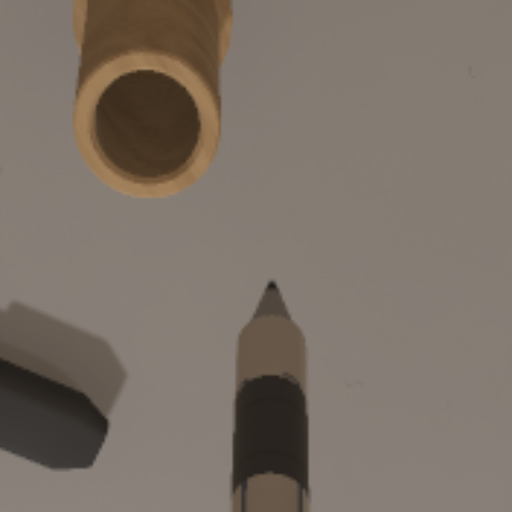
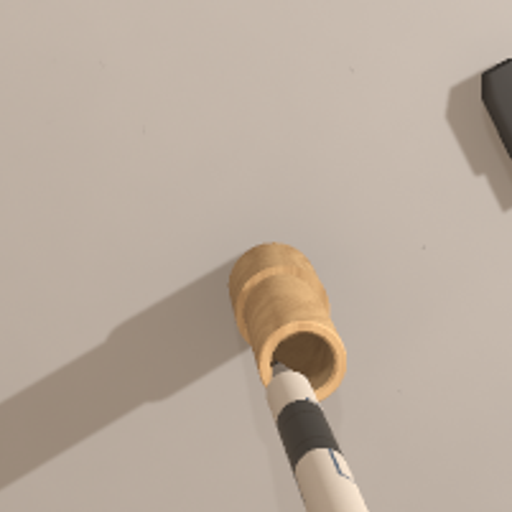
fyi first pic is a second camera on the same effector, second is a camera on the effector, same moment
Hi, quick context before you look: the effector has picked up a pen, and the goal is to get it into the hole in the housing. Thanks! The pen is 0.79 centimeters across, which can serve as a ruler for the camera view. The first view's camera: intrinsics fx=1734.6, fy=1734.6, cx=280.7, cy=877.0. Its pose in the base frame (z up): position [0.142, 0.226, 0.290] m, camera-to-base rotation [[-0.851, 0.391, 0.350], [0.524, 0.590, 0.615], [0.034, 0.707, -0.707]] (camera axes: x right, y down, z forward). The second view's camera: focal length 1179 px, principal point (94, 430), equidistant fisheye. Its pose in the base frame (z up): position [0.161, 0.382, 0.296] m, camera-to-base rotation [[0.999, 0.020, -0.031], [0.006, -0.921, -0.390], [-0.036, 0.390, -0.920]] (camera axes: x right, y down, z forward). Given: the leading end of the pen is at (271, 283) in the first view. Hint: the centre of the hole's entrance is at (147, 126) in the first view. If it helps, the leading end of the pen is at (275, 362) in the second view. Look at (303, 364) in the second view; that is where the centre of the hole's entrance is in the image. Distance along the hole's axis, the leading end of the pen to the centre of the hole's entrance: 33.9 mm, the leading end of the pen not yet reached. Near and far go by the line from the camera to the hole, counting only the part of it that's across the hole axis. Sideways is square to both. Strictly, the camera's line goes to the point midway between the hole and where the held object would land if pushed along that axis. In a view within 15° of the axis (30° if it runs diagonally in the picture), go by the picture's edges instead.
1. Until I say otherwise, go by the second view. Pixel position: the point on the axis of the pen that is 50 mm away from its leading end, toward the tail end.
(325, 482)
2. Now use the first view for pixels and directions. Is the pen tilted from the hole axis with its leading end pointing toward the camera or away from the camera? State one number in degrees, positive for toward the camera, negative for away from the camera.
+1
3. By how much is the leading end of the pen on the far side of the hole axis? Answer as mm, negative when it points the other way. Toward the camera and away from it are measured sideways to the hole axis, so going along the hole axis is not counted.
+4.8
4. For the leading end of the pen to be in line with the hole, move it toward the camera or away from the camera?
Toward
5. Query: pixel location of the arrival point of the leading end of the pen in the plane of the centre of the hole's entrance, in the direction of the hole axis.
(264, 164)
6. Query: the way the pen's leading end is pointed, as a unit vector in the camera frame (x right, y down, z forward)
[0.00, -0.72, 0.70]
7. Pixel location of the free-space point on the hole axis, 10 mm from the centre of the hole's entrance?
(145, 158)
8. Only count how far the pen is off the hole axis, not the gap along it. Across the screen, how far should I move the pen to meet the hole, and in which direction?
15.3 mm to the left
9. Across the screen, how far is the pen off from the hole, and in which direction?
15.3 mm to the right
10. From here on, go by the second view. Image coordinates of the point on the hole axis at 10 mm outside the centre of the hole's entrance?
(309, 380)
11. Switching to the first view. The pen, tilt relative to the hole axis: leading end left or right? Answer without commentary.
Right
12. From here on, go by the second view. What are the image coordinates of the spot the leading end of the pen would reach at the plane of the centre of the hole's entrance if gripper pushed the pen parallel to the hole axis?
(258, 307)
